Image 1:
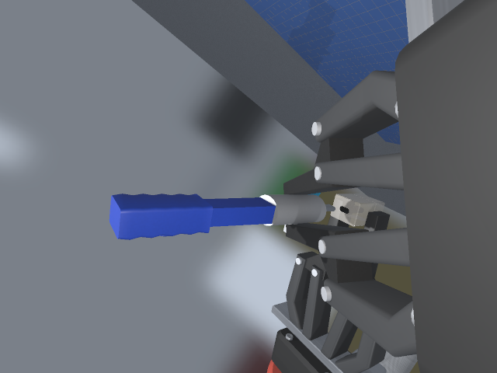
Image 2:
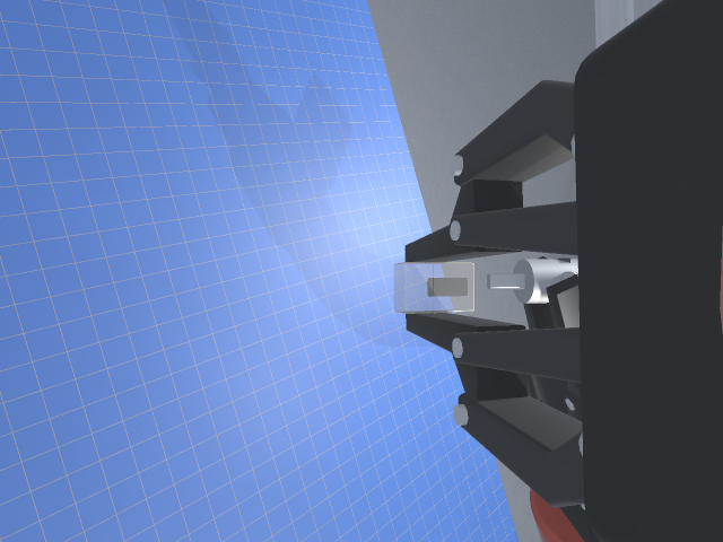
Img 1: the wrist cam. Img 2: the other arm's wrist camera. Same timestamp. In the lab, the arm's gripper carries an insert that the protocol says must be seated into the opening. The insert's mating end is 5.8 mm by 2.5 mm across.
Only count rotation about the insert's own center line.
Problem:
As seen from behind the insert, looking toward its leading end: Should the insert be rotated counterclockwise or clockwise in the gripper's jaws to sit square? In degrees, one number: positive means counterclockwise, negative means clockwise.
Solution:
23
